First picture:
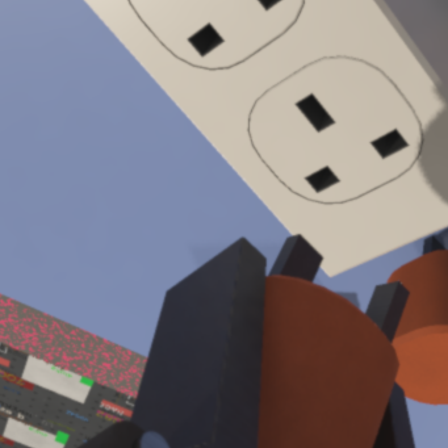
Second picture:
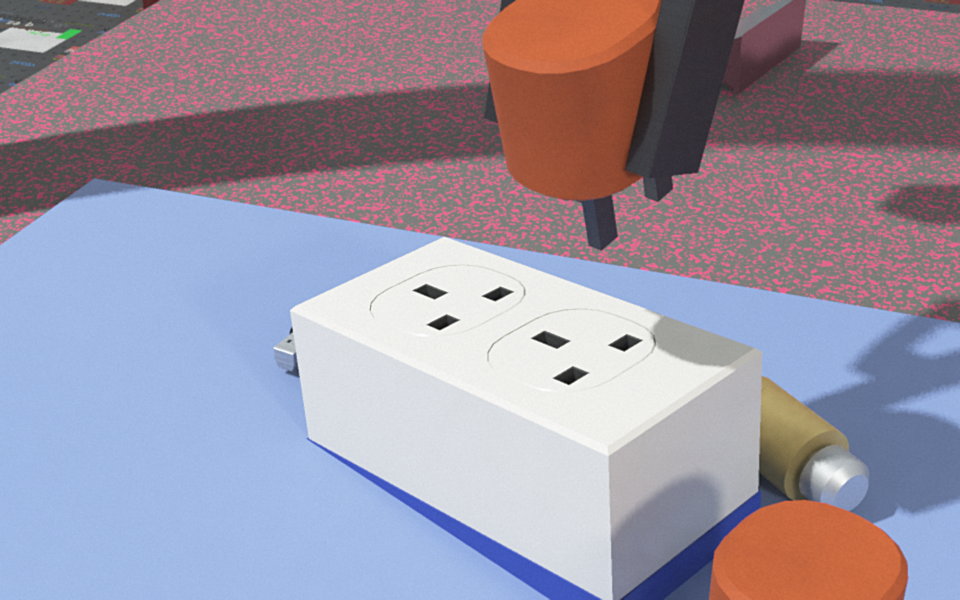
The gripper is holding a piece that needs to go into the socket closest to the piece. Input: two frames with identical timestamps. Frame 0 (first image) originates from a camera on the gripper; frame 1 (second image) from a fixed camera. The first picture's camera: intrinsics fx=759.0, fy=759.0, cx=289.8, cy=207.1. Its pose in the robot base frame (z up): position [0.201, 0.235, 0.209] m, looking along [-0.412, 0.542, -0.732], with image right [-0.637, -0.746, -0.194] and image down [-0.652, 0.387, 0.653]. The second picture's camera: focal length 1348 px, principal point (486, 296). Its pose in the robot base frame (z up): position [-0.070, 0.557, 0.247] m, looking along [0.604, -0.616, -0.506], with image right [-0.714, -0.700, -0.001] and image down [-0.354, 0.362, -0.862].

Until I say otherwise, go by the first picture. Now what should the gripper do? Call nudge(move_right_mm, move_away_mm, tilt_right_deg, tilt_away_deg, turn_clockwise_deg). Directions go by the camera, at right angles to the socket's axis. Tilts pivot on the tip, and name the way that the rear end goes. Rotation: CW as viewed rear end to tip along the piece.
nudge(-9.5, -4.1, 4, -14, 0)
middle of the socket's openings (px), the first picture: (333, 135)
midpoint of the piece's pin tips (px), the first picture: (328, 267)
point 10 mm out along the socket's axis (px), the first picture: (324, 156)
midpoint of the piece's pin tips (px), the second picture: (601, 206)
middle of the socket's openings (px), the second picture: (571, 347)
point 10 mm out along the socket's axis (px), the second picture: (570, 314)
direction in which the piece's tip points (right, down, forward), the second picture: [0.17, 0.75, 0.64]
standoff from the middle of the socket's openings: 43 mm
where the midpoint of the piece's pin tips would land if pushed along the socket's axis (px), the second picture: (606, 356)
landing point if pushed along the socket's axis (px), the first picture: (363, 160)

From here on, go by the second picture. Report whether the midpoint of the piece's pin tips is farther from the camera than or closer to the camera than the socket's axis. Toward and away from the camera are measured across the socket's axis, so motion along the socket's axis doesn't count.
closer
